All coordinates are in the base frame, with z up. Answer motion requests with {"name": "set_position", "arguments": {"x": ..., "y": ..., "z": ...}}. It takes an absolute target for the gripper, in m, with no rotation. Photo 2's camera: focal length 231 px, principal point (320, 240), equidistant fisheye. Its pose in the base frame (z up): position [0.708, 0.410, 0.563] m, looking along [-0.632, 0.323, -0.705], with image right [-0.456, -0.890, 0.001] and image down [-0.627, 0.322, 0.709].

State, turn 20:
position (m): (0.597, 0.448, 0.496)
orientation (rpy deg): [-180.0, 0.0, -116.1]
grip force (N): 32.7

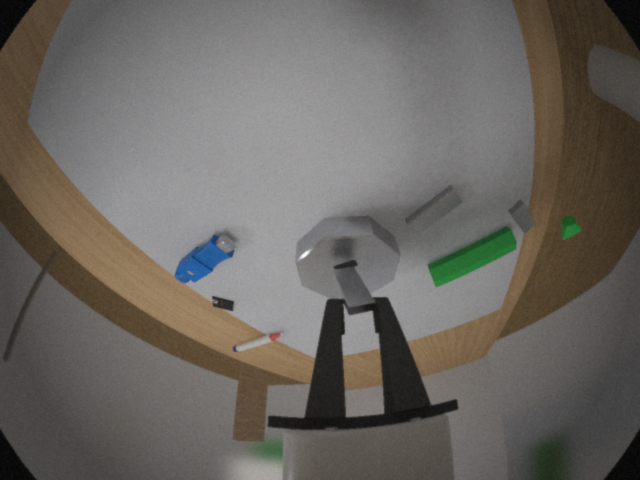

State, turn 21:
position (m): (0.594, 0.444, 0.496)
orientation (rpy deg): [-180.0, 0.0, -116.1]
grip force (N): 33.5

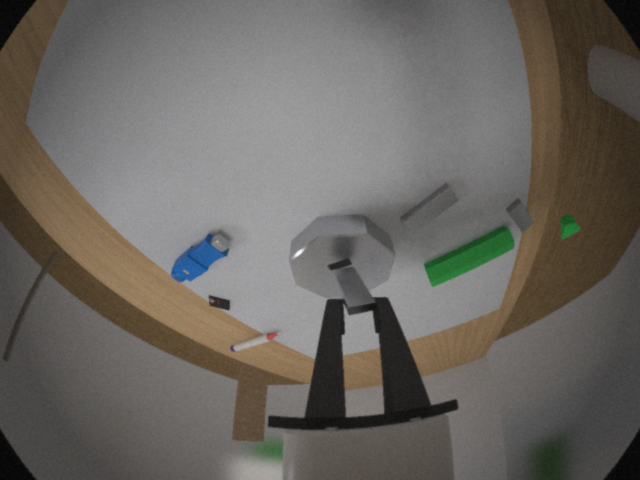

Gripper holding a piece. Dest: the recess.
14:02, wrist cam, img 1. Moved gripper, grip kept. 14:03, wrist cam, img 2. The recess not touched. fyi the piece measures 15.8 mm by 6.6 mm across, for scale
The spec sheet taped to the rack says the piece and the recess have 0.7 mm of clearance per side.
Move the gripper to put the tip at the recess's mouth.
{"name": "set_position", "arguments": {"x": 0.594, "y": 0.446, "z": 0.489}}

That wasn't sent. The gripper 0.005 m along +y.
{"name": "set_position", "arguments": {"x": 0.594, "y": 0.449, "z": 0.496}}

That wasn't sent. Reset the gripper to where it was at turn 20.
{"name": "set_position", "arguments": {"x": 0.597, "y": 0.448, "z": 0.496}}
